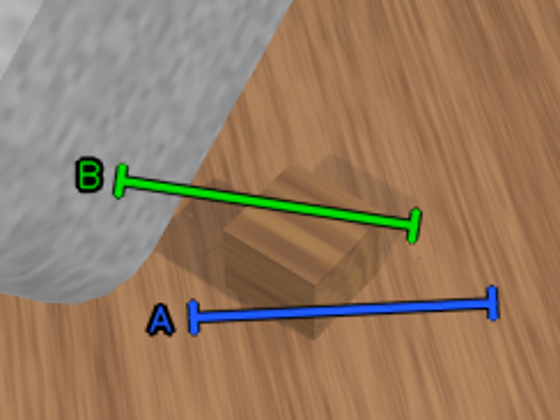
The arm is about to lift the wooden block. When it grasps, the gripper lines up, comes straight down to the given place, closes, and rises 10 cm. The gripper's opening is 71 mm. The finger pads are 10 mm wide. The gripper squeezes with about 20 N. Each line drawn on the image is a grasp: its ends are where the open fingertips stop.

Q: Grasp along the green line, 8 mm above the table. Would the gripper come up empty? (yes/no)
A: yes
